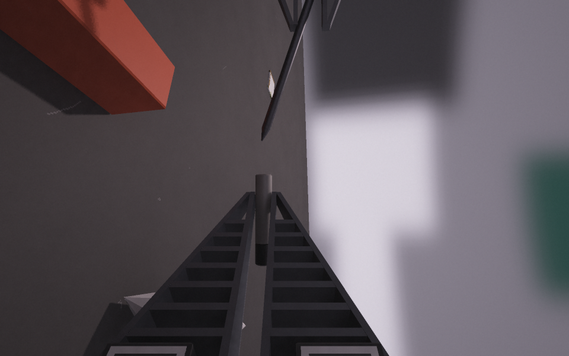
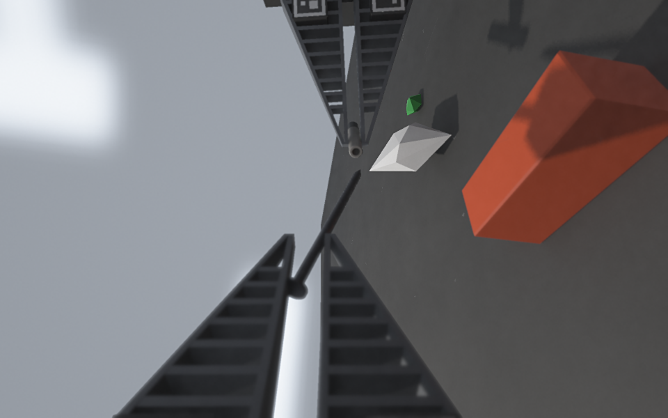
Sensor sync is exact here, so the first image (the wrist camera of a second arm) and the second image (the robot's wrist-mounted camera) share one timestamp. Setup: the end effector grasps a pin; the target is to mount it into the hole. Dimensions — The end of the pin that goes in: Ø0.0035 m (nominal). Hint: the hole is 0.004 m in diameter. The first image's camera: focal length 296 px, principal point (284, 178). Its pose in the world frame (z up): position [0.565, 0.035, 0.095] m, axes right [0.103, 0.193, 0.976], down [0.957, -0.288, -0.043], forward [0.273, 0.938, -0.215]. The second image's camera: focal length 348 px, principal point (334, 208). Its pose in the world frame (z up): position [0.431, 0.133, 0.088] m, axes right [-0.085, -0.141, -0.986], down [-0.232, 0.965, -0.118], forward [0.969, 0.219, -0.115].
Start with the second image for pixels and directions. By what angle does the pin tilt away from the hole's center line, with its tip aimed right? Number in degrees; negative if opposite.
18
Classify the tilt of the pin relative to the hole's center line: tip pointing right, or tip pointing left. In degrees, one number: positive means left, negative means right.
-18
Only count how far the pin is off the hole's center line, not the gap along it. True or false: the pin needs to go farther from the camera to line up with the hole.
False
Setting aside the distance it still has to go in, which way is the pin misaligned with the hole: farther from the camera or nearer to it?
Farther
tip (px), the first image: (261, 141)
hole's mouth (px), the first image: (263, 174)
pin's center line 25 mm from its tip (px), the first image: (281, 83)
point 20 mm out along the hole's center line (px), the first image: (263, 123)
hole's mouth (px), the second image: (356, 151)
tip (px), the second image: (360, 169)
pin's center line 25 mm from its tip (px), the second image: (343, 199)
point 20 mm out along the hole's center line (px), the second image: (358, 170)
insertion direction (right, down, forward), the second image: [0.00, -0.54, 0.84]
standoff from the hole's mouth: 13.6 mm
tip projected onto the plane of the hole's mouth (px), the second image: (358, 157)
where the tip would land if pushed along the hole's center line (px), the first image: (261, 175)
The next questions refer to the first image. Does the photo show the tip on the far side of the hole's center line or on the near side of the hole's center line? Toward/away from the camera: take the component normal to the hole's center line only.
far side
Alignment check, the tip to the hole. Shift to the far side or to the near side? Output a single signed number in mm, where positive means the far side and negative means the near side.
-2.8
